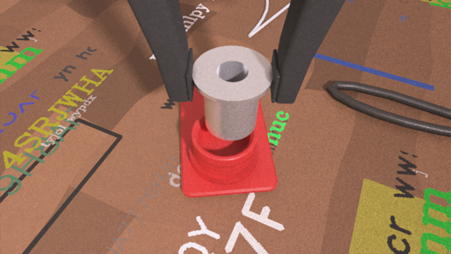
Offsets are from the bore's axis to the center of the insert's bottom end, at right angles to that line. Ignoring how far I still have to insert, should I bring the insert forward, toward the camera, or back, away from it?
I should bring it forward.

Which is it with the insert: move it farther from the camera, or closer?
Move it closer to the camera, 1.3 mm.

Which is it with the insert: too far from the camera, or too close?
Too far from the camera, 1.3 mm.

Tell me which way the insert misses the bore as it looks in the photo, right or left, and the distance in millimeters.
Right, 2.7 millimeters

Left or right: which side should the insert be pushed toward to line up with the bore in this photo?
left

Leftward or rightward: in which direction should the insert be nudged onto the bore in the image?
Leftward
